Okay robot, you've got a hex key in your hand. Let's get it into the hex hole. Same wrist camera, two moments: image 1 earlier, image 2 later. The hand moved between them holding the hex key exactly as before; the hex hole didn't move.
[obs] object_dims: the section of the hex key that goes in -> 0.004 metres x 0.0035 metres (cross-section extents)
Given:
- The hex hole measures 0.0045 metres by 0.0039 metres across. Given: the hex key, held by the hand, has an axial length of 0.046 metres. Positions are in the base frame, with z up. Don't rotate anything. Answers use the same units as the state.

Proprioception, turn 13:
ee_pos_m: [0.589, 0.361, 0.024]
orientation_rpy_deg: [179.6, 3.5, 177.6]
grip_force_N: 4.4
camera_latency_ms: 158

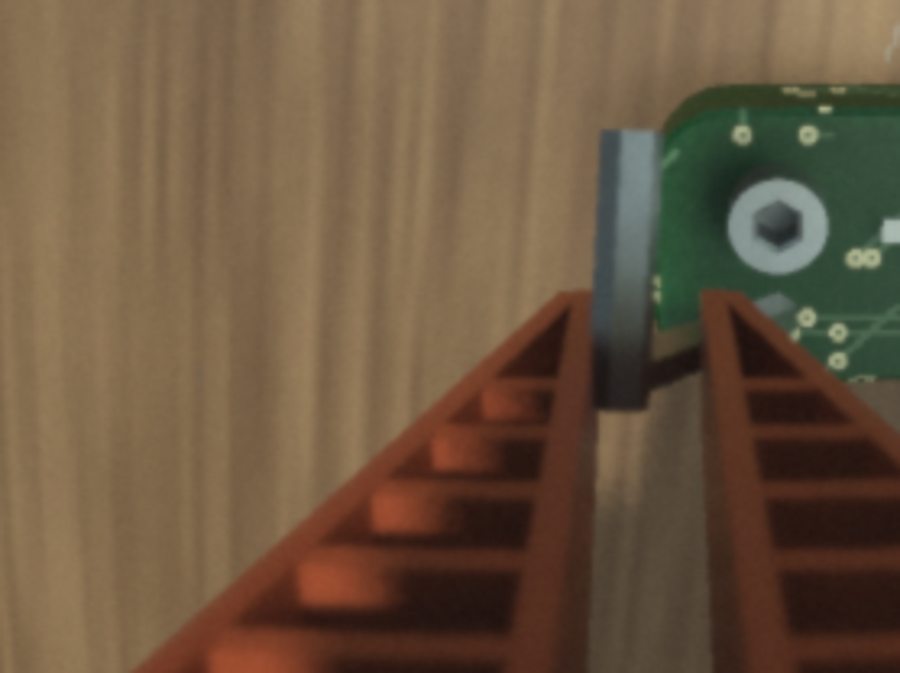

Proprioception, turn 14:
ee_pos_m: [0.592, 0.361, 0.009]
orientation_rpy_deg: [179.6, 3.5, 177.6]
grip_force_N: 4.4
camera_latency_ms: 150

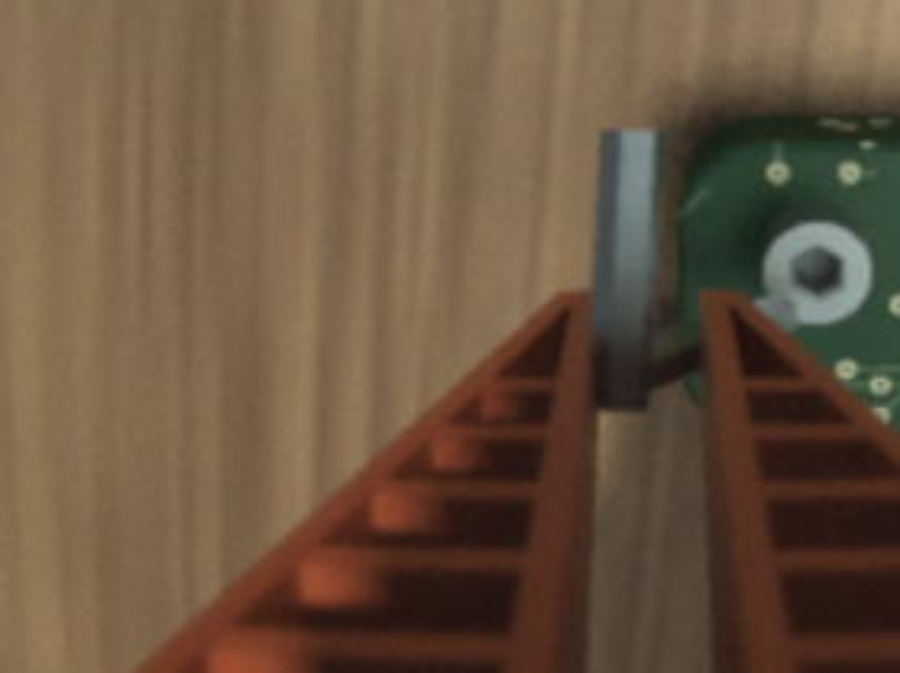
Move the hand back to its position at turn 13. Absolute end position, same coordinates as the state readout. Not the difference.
[0.589, 0.361, 0.024]
